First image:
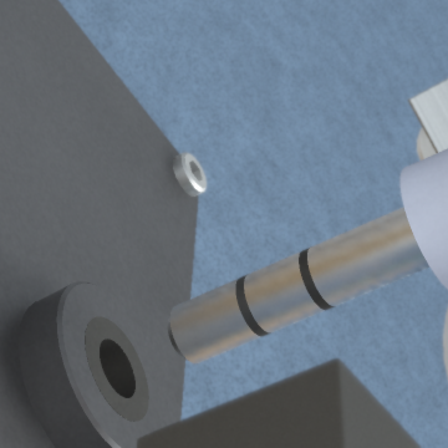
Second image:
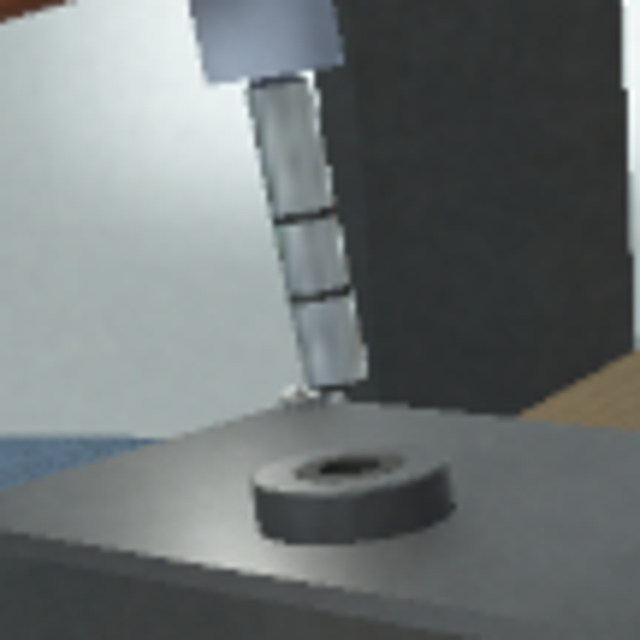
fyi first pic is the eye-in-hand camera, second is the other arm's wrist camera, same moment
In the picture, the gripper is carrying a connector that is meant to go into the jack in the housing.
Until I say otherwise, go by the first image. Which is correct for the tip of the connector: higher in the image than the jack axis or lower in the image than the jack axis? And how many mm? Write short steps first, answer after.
Tip at (179, 337), jack at (117, 368)
Gap along the axis ≈ 8.0 mm
Pushed straight in, it lands at (117, 368)
Its miss has a component of 0.2 px toward the top of the picture
Scale that way ≈ 9.63 px/mm
Offset = 0.2 / 9.63 = 0.0 mm
So: 0.0 mm

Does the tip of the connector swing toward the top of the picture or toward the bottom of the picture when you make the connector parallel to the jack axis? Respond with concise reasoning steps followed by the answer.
Tip at (179, 337)
20 mm back along its center line: (345, 267)
If it were straight, that would be at (343, 256)
The difference has a component of 10.5 px toward the bottom of the picture
At about 10.13 px/mm, that's 10.5 / 10.13 = 1.0 mm
Its back end leans asin(1.0 / 20) = 3° that way, so its tip points toward the top of the picture
So: Down

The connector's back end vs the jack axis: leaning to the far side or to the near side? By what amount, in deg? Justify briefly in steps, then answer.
Tip at (179, 337)
20 mm back along its center line: (345, 267)
If it were straight, that would be at (343, 256)
The difference has a component of 3.1 px to the near side
At about 2.89 px/mm, that's 3.1 / 2.89 = 1.1 mm
Its back end leans asin(1.1 / 20) = 3° that way, so its tip points to the far side
So: Near side, 3°
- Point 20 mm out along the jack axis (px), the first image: (277, 289)
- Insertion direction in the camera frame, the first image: [-0.84, 0.47, 0.26]
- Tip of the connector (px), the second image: (338, 389)
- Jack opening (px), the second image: (349, 467)
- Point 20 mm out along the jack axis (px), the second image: (321, 266)
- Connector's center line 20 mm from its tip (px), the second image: (297, 183)
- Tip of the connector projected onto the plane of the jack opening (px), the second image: (350, 467)
